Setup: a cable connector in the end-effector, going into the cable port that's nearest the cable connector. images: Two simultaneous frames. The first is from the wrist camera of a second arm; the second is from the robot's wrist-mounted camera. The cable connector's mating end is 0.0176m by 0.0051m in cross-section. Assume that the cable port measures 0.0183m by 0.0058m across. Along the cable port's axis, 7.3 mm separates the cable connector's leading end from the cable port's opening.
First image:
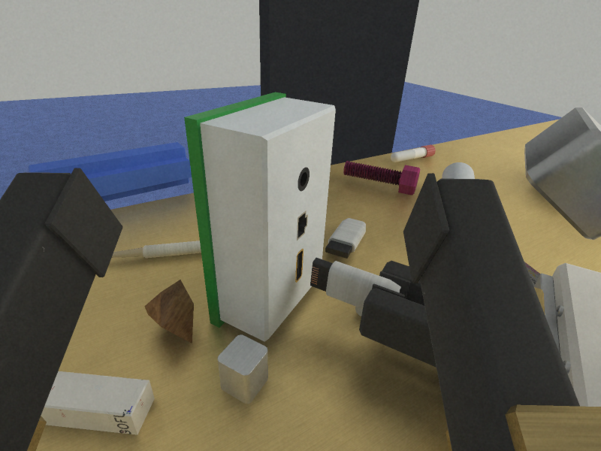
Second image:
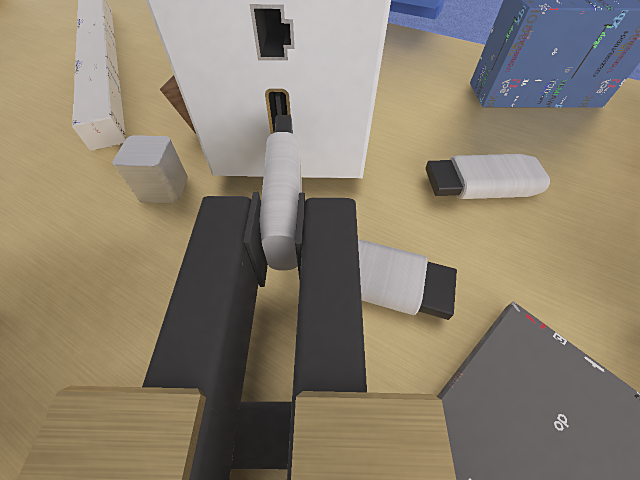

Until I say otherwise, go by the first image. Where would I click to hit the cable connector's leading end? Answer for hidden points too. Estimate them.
(313, 271)
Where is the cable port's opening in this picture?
(299, 265)
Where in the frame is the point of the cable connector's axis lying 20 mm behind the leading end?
(347, 284)
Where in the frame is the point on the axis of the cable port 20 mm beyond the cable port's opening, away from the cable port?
(332, 278)
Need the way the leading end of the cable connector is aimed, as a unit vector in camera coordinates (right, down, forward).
[-0.90, -0.29, 0.34]
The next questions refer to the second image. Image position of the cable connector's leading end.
(285, 137)
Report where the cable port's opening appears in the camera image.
(279, 117)
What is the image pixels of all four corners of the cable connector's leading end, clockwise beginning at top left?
(275, 114), (291, 114), (295, 156), (281, 157)
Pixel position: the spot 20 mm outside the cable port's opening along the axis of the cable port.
(273, 155)
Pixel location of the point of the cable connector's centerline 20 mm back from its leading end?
(284, 179)
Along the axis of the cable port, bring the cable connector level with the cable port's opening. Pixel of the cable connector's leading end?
(287, 124)
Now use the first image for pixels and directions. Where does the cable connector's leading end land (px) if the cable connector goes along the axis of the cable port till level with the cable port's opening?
(301, 267)
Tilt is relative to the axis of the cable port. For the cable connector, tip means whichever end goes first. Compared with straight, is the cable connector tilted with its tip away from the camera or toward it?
It's tilted with its tip toward the camera.
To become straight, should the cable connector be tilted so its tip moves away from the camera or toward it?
It should be tilted so its tip moves away from the camera.
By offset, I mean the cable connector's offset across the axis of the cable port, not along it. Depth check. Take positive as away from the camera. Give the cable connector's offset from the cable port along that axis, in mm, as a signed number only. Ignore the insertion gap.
+4
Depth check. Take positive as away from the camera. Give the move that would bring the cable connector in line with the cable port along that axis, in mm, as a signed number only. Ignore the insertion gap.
-4
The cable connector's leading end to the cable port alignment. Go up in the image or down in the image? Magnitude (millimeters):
0 mm
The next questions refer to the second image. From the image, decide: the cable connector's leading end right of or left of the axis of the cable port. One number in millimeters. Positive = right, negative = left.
3
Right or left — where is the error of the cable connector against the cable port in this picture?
Right
